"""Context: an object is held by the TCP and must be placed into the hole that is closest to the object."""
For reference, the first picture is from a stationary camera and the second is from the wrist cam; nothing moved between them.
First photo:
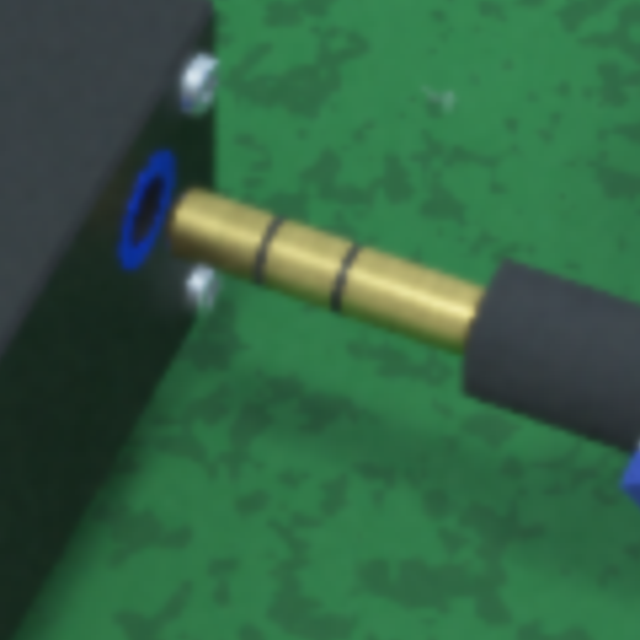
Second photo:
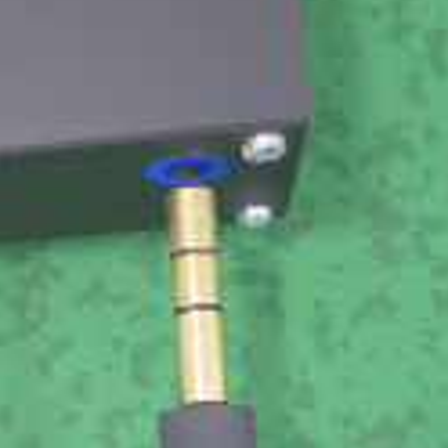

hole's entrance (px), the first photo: (147, 210)
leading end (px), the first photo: (174, 218)
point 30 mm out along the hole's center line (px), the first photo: (458, 318)
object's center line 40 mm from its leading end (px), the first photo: (594, 364)
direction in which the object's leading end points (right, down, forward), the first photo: [-0.92, -0.27, 0.27]
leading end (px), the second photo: (189, 188)
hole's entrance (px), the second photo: (187, 169)
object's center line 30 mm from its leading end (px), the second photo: (205, 410)
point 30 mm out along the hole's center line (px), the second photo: (202, 390)
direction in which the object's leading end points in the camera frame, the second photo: [-0.05, -0.99, 0.15]
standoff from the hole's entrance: 0.27 cm
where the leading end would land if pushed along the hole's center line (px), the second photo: (188, 169)
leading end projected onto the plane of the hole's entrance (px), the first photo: (147, 209)

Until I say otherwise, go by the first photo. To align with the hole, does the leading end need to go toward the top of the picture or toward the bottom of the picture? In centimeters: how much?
down, 0.01 cm
